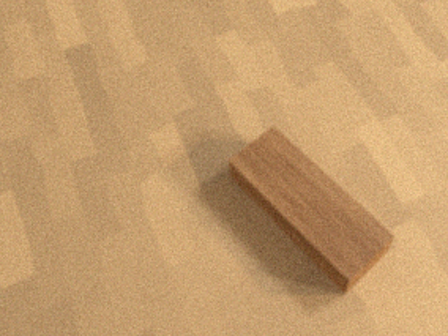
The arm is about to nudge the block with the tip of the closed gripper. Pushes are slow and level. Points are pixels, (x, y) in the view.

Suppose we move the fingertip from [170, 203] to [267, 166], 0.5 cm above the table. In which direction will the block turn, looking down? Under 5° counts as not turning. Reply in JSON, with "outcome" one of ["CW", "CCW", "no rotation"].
{"outcome": "CW"}
